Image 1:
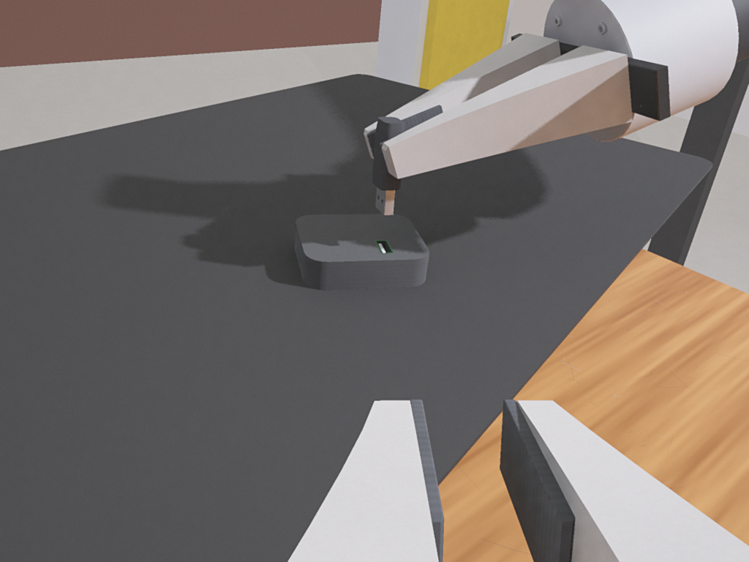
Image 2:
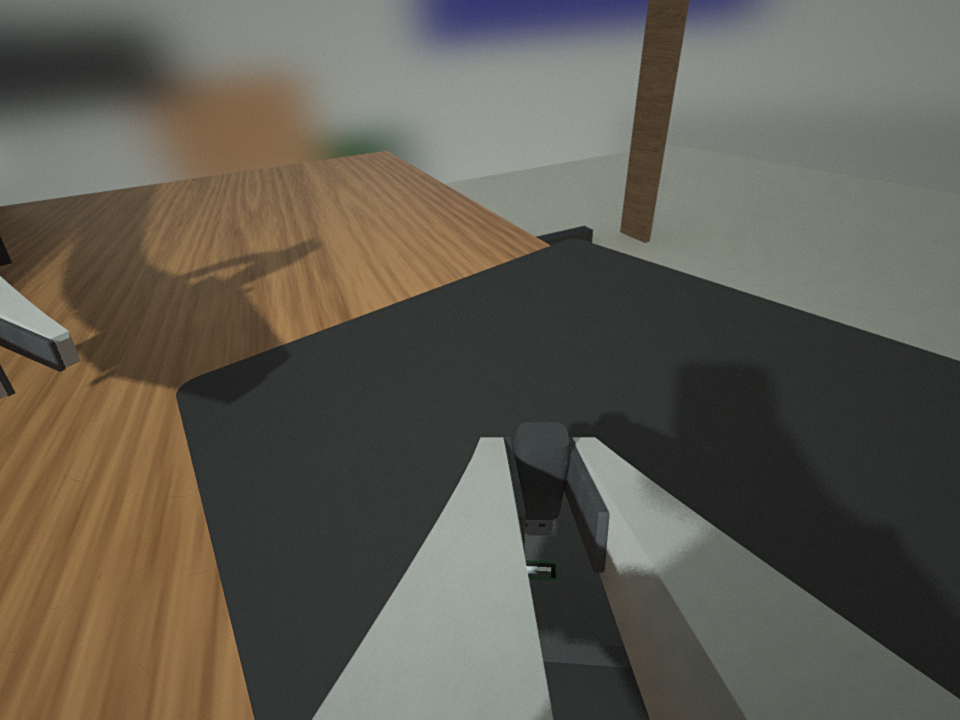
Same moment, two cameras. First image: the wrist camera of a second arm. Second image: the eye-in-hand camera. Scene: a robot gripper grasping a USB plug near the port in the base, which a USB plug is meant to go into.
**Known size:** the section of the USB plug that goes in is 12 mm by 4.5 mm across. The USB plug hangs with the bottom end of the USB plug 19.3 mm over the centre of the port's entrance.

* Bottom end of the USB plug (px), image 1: (384, 211)
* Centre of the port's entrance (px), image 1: (384, 246)
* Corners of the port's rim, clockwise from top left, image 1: (376, 240), (385, 240), (392, 252), (382, 252)
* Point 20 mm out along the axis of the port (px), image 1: (388, 207)
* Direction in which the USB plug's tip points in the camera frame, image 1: [-0.07, 0.90, 0.43]
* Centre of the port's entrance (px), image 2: (536, 570)
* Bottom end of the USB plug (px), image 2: (531, 529)
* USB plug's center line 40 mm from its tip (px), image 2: (542, 438)
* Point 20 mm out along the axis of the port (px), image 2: (537, 535)
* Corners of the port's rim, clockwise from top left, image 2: (518, 561), (555, 563), (556, 578), (517, 576)
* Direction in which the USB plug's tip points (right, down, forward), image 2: [-0.01, 0.81, 0.58]
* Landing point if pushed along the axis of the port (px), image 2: (530, 563)
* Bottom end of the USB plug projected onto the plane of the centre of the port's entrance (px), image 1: (380, 248)

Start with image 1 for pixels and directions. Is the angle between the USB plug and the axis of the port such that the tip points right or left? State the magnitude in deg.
Right, 1°

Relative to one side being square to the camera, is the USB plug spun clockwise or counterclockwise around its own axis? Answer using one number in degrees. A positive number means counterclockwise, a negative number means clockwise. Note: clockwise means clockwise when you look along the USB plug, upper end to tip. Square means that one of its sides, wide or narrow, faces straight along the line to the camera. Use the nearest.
21

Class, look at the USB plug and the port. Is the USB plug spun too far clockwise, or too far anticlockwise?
anticlockwise

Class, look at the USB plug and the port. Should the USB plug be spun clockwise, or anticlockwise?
clockwise

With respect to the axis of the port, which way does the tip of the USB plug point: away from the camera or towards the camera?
Towards

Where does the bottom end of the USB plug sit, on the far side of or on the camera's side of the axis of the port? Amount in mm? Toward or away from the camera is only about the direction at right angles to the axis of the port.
Camera's side, 2.5 mm

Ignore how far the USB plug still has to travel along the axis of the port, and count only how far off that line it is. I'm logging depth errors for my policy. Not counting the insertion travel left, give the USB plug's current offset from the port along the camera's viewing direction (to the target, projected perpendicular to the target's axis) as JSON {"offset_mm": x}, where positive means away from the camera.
{"offset_mm": -2.5}
